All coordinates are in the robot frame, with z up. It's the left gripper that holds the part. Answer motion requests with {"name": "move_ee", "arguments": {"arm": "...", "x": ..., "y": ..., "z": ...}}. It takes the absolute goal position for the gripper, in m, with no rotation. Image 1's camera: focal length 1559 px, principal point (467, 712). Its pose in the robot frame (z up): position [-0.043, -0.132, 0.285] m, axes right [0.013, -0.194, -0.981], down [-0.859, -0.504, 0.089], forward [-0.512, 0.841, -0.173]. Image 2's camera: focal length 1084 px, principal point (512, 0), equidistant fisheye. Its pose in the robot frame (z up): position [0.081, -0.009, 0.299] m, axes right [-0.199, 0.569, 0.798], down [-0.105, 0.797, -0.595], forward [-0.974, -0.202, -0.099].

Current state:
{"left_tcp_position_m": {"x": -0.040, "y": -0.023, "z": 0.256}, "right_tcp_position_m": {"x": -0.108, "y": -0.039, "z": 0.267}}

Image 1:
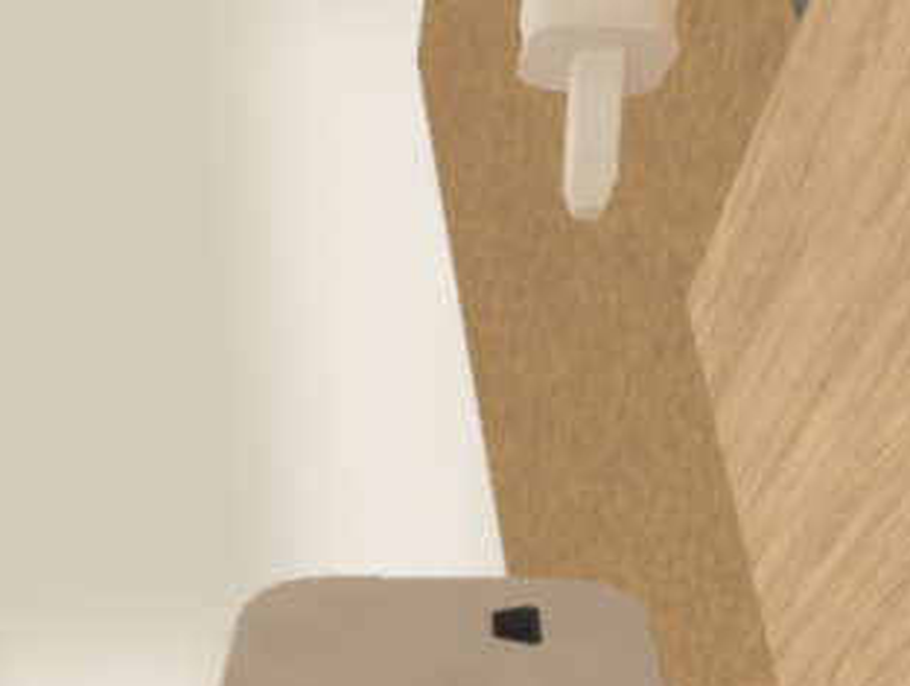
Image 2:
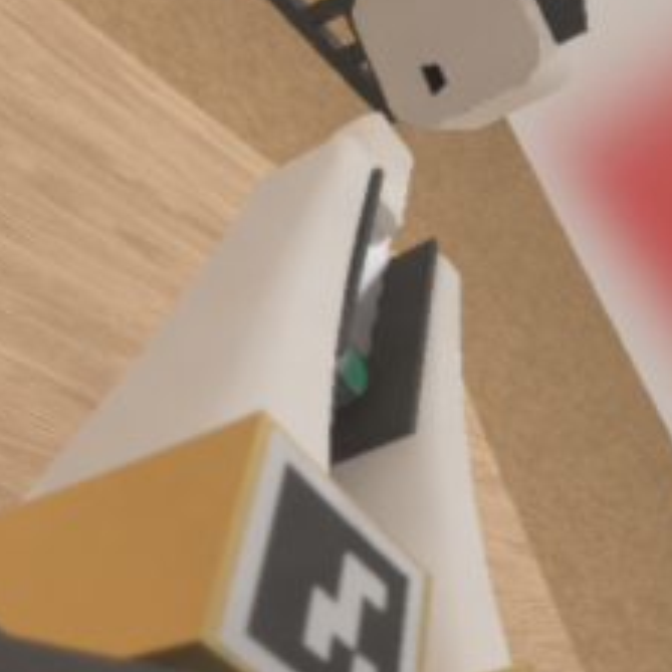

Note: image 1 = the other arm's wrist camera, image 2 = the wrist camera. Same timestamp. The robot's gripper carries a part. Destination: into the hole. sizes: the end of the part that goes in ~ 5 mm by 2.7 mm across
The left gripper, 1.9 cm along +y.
{"name": "move_ee", "arguments": {"arm": "left", "x": -0.040, "y": -0.004, "z": 0.256}}
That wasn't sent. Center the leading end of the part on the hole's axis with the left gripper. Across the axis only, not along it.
{"name": "move_ee", "arguments": {"arm": "left", "x": -0.040, "y": -0.028, "z": 0.261}}
